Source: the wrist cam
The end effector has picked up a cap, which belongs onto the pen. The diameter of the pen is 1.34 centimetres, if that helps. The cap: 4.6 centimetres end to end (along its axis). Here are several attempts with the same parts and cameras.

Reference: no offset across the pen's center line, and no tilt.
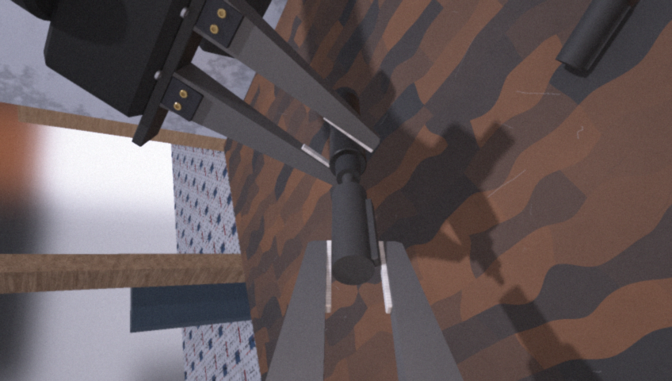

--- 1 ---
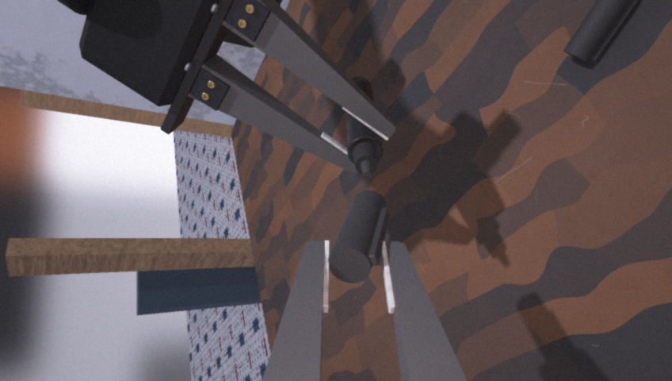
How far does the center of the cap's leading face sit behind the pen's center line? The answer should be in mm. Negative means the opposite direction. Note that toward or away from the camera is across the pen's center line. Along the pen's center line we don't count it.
2.1
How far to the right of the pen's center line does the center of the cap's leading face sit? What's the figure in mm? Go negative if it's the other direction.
-0.4
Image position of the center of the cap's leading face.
[369, 204]

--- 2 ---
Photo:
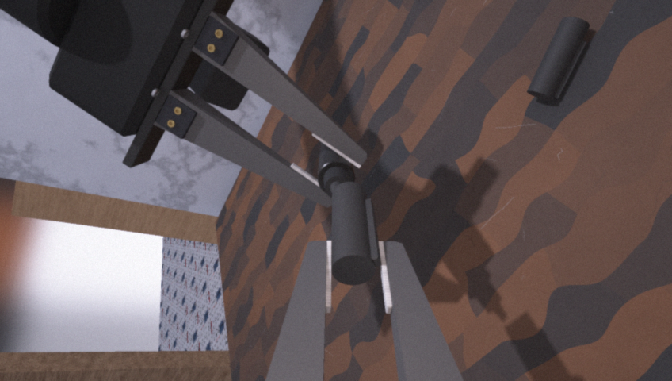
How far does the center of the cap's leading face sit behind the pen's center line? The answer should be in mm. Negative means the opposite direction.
0.0
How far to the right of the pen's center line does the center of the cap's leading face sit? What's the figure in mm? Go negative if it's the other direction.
5.6
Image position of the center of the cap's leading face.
[349, 195]

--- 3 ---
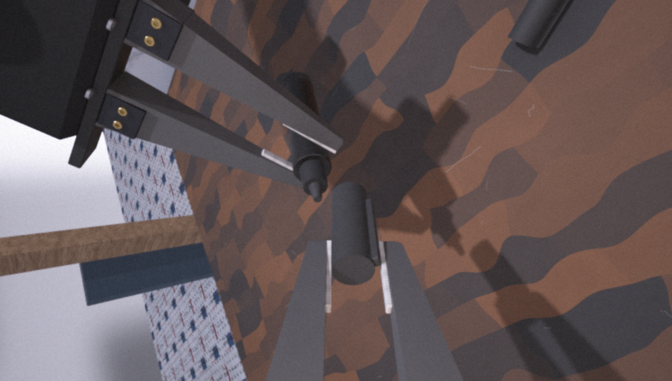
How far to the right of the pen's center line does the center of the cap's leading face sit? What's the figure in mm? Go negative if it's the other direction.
14.8
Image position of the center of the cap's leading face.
[349, 195]
